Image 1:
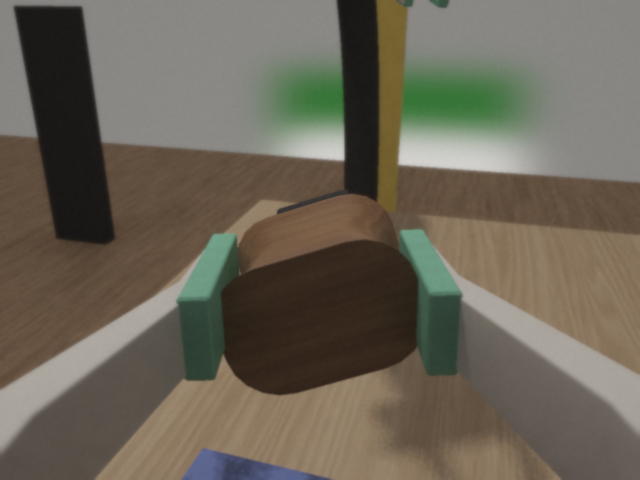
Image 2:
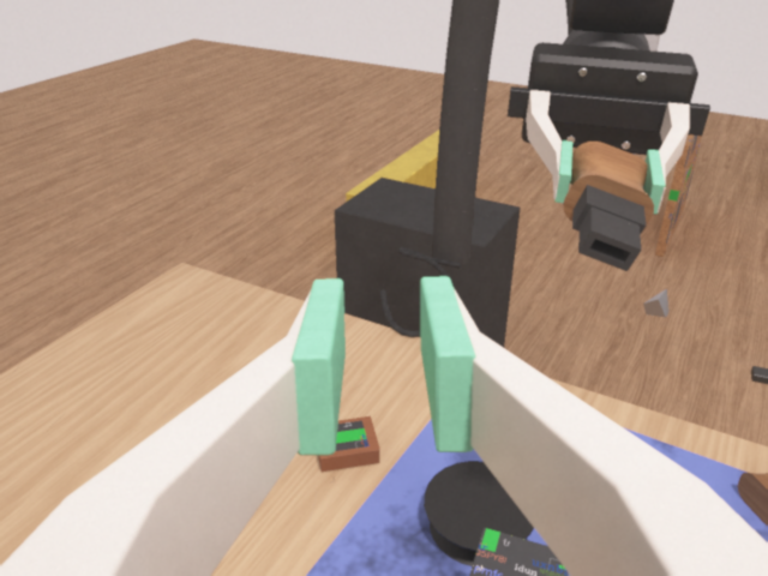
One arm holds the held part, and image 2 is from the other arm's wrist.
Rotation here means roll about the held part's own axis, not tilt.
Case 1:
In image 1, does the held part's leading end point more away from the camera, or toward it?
away
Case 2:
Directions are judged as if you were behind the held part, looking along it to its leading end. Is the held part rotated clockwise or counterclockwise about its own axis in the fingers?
counterclockwise
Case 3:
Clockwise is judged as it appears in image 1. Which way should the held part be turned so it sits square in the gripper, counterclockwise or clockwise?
clockwise
